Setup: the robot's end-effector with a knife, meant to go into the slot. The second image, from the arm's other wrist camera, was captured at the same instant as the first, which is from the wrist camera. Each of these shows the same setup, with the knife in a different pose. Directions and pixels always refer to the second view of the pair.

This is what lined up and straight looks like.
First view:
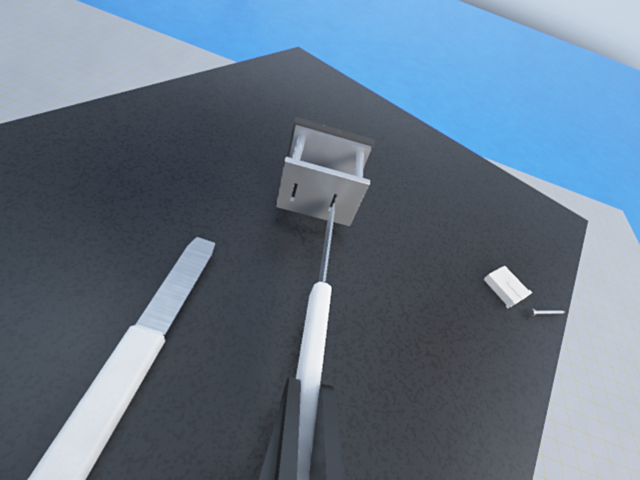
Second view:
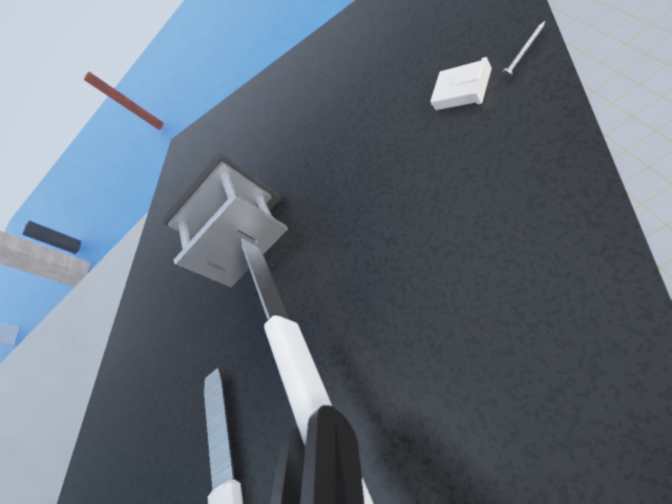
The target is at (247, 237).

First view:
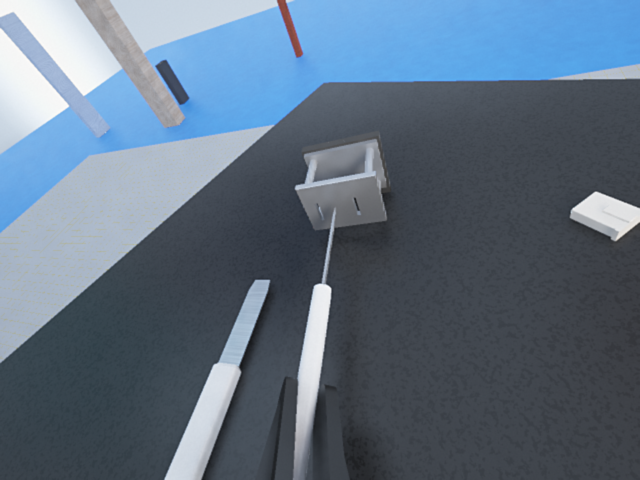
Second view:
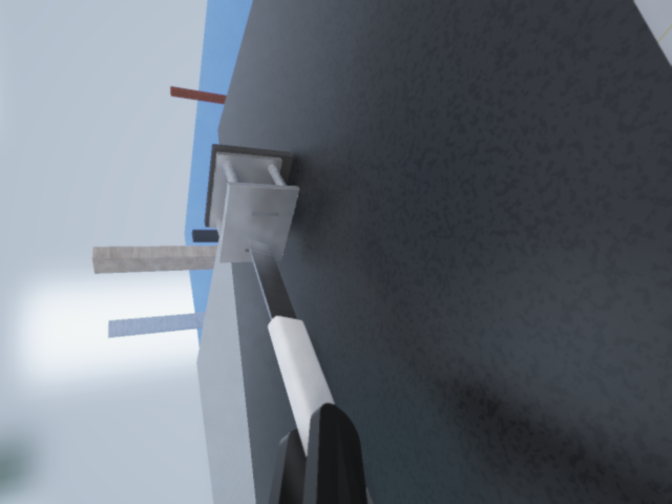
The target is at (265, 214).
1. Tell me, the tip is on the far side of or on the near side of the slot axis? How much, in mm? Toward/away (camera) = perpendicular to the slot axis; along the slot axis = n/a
Far side, 8.8 mm
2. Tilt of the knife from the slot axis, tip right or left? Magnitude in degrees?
Right, 1.5 degrees
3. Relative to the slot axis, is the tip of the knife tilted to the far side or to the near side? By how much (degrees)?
Far side, 0.7 degrees
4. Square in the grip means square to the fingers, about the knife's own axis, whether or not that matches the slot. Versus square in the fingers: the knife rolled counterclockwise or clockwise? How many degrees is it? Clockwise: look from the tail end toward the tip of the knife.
Counterclockwise, 12.8 degrees
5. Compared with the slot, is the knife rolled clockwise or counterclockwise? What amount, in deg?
Clockwise, 19.2 degrees

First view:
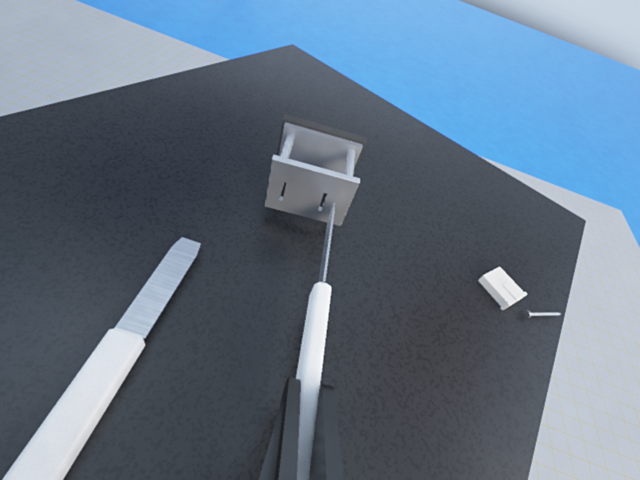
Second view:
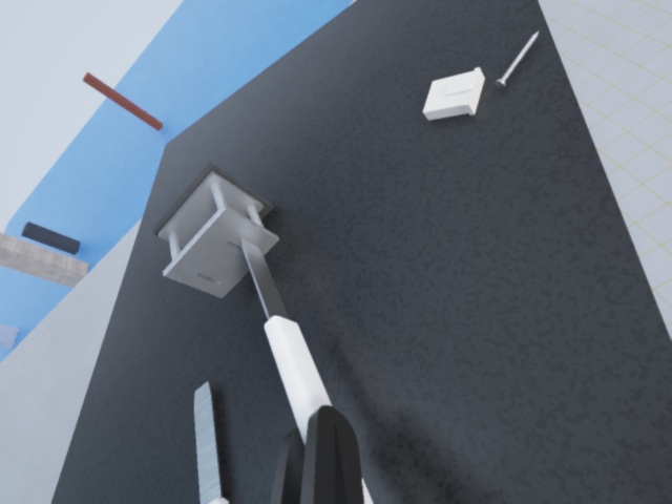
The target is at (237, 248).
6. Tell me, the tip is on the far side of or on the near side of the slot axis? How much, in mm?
Near side, 1.8 mm
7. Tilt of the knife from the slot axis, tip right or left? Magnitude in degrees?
0.0 degrees
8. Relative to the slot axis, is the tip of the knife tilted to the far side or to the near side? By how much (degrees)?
0.0 degrees
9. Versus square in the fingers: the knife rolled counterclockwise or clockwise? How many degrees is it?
0.0 degrees
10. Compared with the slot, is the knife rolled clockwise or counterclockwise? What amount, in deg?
0.0 degrees

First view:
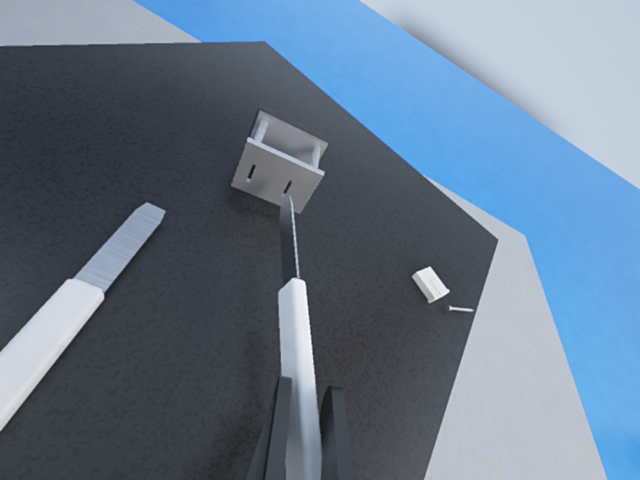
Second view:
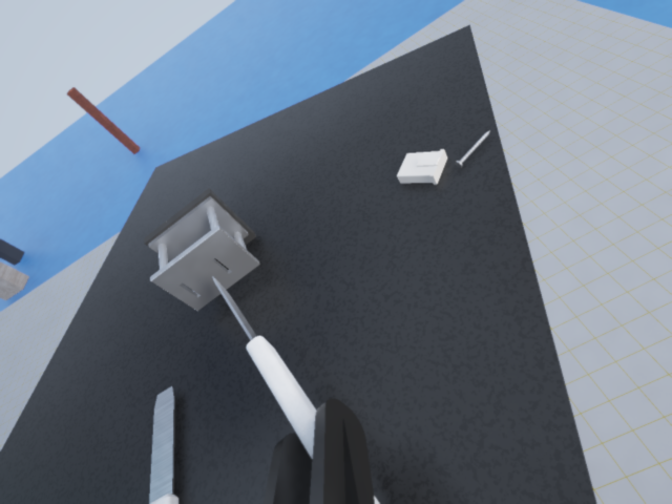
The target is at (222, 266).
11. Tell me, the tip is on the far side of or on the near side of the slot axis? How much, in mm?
Near side, 6.0 mm
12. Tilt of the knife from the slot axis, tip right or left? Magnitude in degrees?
Left, 10.5 degrees
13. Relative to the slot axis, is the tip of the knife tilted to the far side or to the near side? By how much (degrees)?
Far side, 6.4 degrees
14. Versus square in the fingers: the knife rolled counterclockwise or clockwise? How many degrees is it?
Clockwise, 19.8 degrees
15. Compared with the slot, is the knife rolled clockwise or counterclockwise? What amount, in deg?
Clockwise, 7.6 degrees

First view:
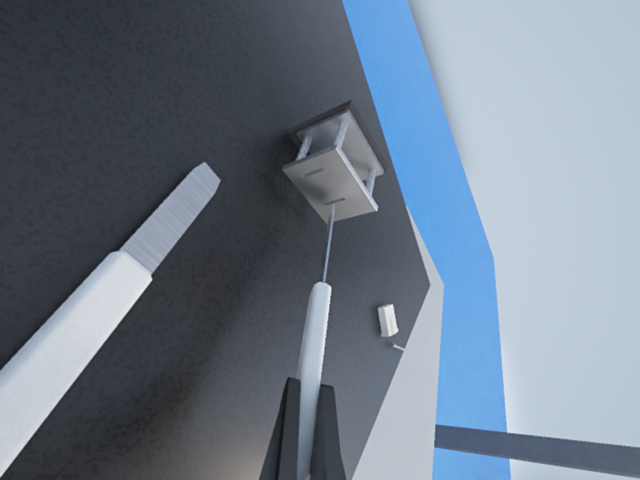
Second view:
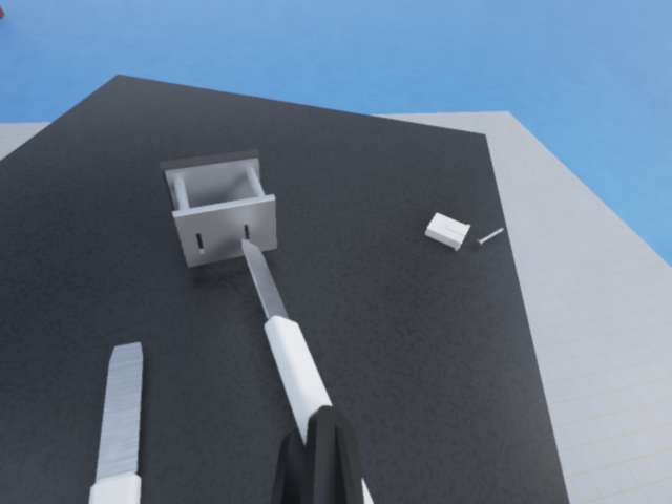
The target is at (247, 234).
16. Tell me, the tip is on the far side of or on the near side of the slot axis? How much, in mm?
Far side, 0.1 mm
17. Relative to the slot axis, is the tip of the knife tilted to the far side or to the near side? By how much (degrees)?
Far side, 6.5 degrees
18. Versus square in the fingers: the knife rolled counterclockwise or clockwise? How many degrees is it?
0.0 degrees
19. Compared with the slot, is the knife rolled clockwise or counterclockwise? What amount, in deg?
Counterclockwise, 43.9 degrees
